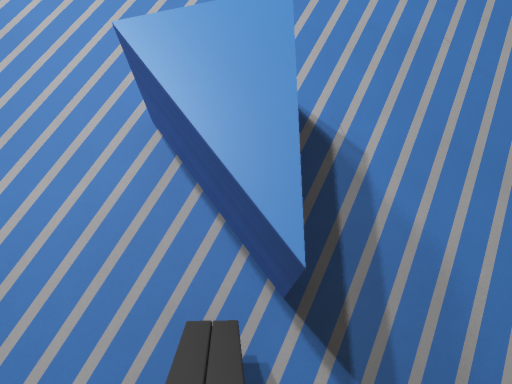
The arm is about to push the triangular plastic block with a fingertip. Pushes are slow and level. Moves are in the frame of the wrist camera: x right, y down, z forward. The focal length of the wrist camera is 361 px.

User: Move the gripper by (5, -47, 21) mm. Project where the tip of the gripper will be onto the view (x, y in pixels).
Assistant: (237, 168)

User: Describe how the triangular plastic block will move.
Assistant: It slides, and turns counterclockwise by about 30° (seen from above).
